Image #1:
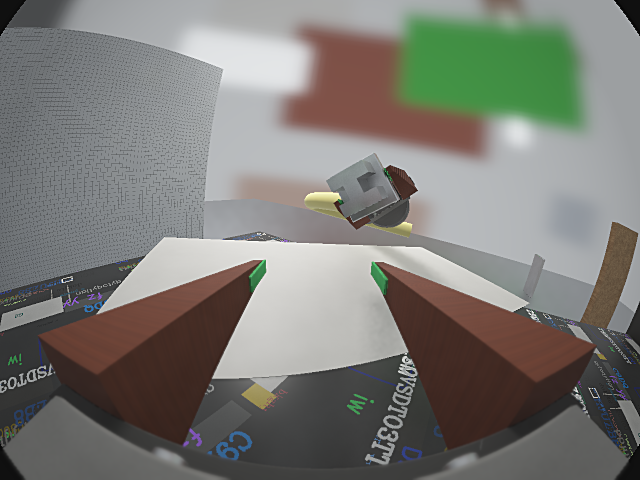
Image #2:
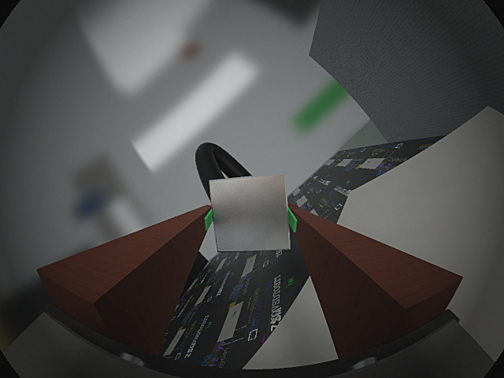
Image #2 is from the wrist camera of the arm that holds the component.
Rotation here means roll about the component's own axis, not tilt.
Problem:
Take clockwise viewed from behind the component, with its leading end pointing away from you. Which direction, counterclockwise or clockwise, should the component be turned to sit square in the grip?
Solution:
clockwise

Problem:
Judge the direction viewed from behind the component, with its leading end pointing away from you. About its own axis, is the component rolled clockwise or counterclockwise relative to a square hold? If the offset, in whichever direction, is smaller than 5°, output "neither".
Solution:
counterclockwise

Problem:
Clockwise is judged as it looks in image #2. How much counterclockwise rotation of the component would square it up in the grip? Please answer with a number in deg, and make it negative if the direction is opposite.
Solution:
-6.3

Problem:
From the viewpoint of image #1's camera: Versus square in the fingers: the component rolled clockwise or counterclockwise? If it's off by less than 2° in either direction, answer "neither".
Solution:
clockwise
